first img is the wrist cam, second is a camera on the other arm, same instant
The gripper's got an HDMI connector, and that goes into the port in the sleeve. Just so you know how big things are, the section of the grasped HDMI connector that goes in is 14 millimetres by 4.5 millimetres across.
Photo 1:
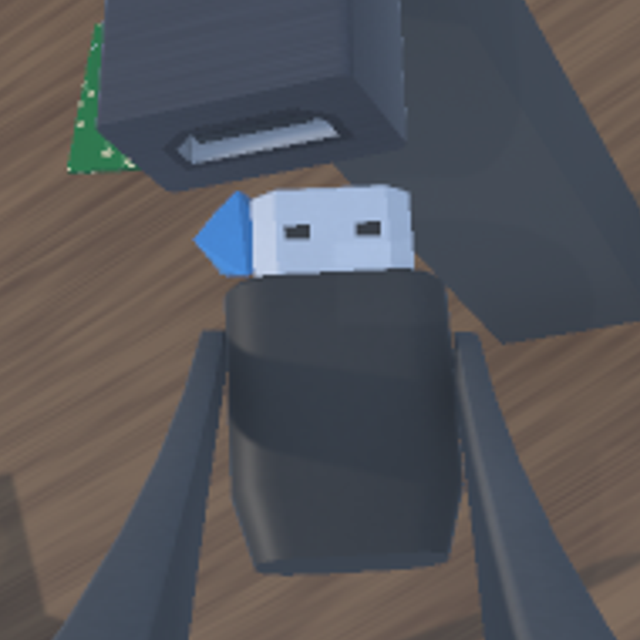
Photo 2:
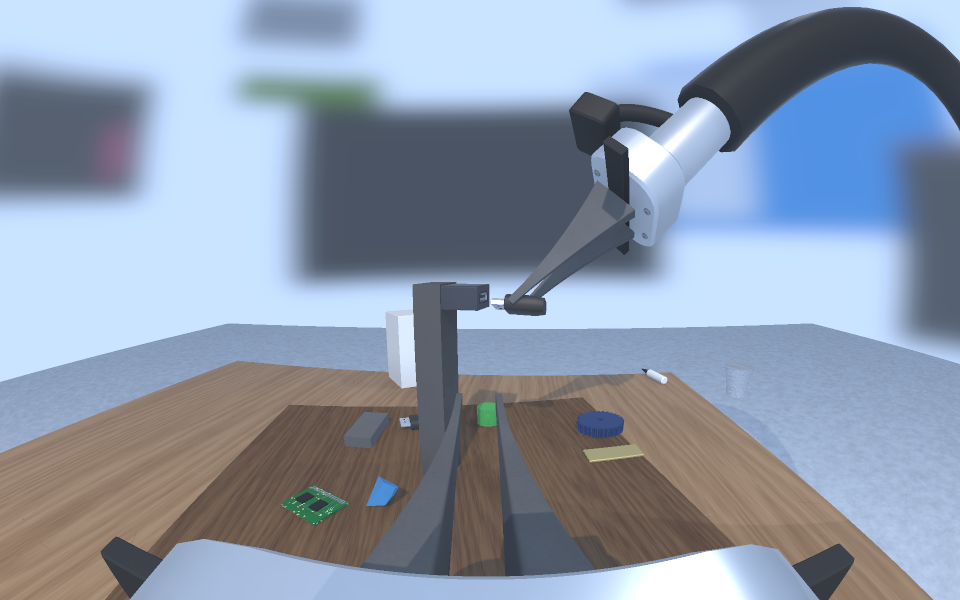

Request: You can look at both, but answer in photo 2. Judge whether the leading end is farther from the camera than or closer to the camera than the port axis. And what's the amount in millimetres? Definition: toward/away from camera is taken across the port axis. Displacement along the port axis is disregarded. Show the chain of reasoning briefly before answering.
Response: Photo 2: leading end at (493, 303), port at (483, 296)
Photo 1: leading end at (329, 196), port at (252, 137)
Let g be the gap along the axis, d the offset away from photo 2's camera, and s the offset downward in photo 2
s ≈ 4.0 mm
In photo 2 it looks 6.5 mm out along the axis: 0.95 g + 0.32 d = 6.5
In photo 1 it looks 6.9 mm across the axis (right is positive): 0.95 d + 0.32 s = 6.9
Solving: g = 4.8 mm, d = 5.9 mm
So: farther, 5.9 mm
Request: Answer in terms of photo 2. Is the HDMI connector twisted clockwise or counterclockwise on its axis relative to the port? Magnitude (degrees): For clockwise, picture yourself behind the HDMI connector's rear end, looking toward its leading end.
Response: clockwise, 22°
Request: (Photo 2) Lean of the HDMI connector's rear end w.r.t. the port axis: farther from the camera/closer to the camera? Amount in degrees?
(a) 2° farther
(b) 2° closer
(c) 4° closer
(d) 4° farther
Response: a
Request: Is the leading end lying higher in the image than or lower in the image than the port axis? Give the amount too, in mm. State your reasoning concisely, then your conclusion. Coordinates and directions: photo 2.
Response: Leading end at (493, 303), port at (483, 296)
Gap along the axis ≈ 4.9 mm
Pushed straight in, it lands at (486, 303)
Its miss has a component of 6.3 px down in the image
Scale that way ≈ 1.57 px/mm
Offset = 6.3 / 1.57 = 4.0 mm
So: lower, 4.0 mm
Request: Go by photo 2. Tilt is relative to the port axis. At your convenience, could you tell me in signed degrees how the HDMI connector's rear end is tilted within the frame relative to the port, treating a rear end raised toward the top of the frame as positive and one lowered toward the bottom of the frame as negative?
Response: -2°
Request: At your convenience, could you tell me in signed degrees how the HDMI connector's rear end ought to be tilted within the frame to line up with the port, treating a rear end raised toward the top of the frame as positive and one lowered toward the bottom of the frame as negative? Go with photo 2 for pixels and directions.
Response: +2°
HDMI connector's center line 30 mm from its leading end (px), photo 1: (349, 525)
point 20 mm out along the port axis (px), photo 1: (251, 347)
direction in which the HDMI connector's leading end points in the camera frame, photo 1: [-0.06, -0.84, 0.53]
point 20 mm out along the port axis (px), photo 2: (514, 297)
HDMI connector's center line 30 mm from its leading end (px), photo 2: (539, 306)
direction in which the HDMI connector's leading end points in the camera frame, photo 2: [-0.95, -0.06, 0.30]
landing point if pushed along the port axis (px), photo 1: (328, 148)
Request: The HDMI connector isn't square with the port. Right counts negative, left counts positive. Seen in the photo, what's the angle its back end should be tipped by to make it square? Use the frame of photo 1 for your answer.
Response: 2°
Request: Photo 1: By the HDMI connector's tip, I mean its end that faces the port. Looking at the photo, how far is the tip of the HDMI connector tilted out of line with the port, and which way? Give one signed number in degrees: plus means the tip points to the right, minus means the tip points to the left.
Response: -2°
